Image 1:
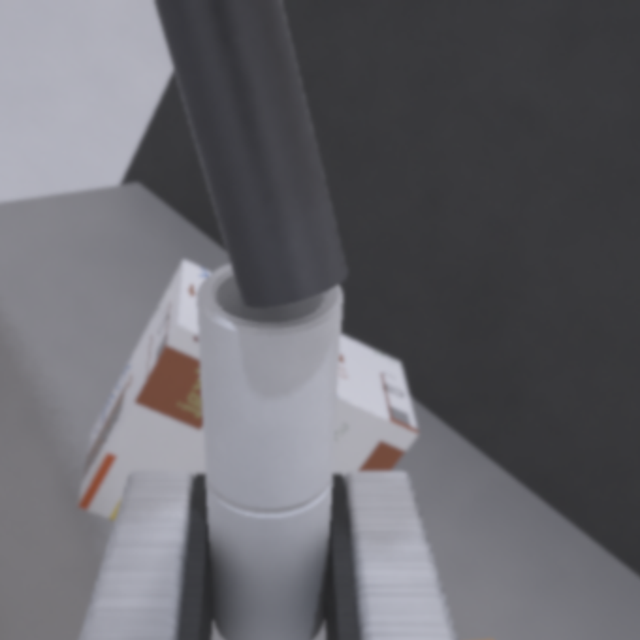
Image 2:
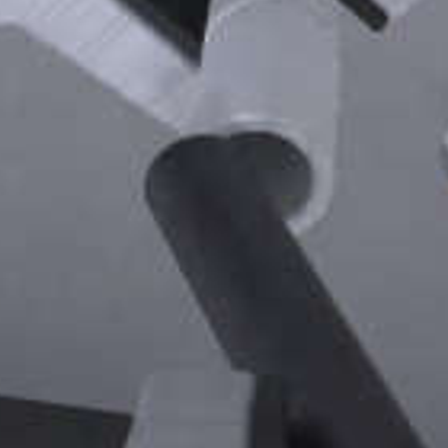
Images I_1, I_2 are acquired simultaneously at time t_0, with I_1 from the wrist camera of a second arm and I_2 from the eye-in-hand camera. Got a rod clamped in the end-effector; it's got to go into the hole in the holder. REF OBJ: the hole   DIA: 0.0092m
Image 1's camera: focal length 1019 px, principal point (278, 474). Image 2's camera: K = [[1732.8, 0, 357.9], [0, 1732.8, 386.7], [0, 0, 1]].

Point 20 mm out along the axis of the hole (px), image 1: (270, 49)
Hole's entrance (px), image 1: (269, 291)
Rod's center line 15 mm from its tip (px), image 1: (242, 93)
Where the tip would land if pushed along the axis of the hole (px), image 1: (293, 320)
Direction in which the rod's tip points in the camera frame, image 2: [-0.36, -0.59, 0.72]
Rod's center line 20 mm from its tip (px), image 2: (277, 323)
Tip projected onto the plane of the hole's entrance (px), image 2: (199, 161)
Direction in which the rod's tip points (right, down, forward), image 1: [0.26, 0.87, 0.42]
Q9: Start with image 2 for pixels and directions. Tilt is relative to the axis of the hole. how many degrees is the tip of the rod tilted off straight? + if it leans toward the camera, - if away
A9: -4°
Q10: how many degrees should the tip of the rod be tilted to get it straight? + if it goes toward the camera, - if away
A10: +4°
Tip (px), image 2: (196, 182)
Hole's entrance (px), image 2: (257, 181)
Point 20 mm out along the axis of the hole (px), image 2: (242, 330)
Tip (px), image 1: (294, 286)
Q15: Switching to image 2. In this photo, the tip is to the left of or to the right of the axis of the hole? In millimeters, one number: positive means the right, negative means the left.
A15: -5
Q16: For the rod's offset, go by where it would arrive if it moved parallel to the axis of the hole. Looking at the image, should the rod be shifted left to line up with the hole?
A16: No
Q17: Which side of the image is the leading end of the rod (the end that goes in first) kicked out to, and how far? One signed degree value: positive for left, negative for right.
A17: 21°
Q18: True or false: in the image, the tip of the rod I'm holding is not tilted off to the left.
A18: False
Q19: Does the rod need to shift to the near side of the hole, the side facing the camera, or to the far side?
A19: far
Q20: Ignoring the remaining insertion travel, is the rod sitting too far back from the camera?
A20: No.
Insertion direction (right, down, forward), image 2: [0.01, -0.64, 0.77]
